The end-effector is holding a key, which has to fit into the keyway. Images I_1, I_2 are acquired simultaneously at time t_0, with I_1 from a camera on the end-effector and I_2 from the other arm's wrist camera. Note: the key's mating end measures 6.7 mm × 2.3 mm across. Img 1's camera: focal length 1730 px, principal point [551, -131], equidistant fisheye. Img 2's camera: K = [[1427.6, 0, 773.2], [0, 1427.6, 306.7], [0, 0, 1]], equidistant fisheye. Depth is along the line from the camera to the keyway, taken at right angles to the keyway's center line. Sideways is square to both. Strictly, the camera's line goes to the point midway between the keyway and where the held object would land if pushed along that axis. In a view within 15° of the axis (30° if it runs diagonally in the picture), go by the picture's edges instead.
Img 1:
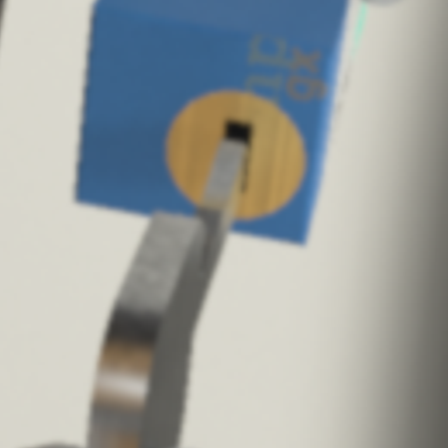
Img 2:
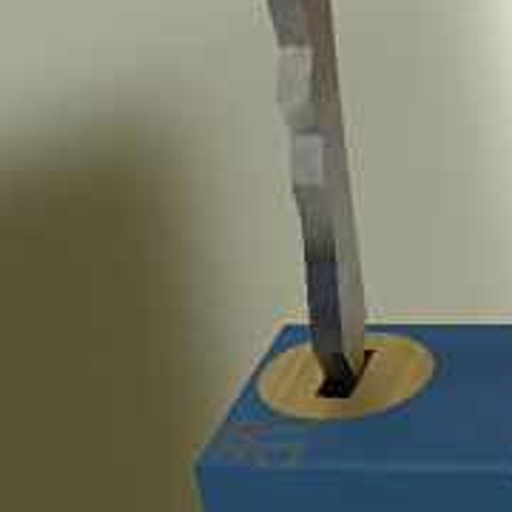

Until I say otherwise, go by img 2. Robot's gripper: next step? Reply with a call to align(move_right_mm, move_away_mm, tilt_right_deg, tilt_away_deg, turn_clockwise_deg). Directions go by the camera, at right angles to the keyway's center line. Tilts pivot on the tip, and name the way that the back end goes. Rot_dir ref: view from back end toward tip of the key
align(0.0, 0.0, 0, 0, 0)
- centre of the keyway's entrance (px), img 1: [235, 156]
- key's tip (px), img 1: [235, 156]
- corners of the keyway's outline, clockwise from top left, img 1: [225, 118], [254, 123], [245, 193], [216, 187]
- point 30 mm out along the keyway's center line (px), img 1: [173, 323]
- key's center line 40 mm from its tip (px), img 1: [147, 396]
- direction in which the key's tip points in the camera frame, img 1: [-0.01, -0.26, 0.96]
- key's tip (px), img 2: [345, 371]
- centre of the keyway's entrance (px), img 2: [345, 373]
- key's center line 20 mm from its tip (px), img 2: [308, 98]
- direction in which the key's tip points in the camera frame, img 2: [0.00, 0.90, 0.44]
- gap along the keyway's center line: 0.1 mm
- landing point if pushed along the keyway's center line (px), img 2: [345, 373]
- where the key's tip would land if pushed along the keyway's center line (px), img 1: [235, 155]
